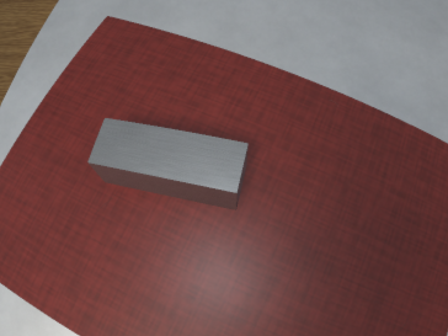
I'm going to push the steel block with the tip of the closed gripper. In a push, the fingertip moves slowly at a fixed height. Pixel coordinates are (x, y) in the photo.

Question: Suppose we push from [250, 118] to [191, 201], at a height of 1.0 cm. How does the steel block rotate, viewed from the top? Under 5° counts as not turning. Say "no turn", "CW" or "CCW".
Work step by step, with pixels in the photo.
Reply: In the photo, it goes mostly down.
The center of mass is at [170, 163]. Projected to the push's height, it's at [172, 169].
The push's line passes right of the center of mass.
Pushing down, right of the center of mass, turns it clockwise.
Answer: CW
